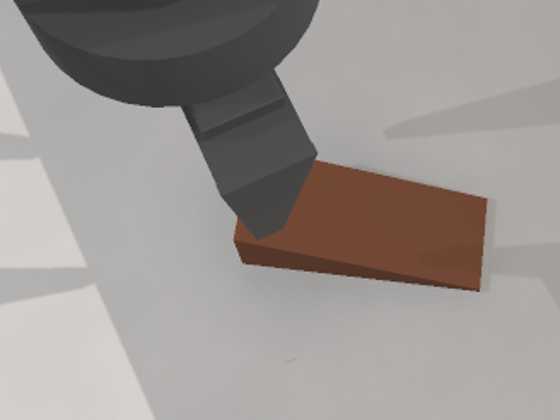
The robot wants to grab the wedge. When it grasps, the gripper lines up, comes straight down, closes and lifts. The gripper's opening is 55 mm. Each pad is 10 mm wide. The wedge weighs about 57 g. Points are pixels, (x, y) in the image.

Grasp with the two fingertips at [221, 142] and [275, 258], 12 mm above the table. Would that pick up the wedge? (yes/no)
no
